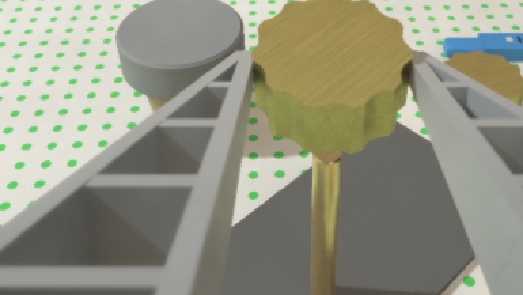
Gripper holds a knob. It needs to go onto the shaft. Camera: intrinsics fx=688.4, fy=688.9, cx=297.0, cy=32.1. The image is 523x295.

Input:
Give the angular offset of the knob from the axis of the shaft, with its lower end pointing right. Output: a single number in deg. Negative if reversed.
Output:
0

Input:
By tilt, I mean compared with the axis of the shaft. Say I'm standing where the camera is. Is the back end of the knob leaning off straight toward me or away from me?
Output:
Toward

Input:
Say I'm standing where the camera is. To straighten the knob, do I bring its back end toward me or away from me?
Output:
Away

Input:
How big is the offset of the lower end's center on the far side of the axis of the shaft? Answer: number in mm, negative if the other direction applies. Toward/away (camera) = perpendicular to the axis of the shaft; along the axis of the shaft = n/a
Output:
-4.5

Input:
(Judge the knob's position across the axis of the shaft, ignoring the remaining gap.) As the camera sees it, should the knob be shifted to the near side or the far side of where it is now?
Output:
the far side
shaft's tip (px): [327, 152]
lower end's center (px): [330, 93]
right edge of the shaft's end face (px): [340, 153]
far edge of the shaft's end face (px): [327, 143]
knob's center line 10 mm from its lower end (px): [331, 61]
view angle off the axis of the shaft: 45 degrees
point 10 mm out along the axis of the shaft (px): [328, 121]
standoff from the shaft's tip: 22.3 mm
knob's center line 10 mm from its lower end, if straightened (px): [331, 56]
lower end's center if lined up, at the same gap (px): [330, 80]
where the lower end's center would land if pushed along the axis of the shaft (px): [327, 166]
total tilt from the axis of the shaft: 8 degrees
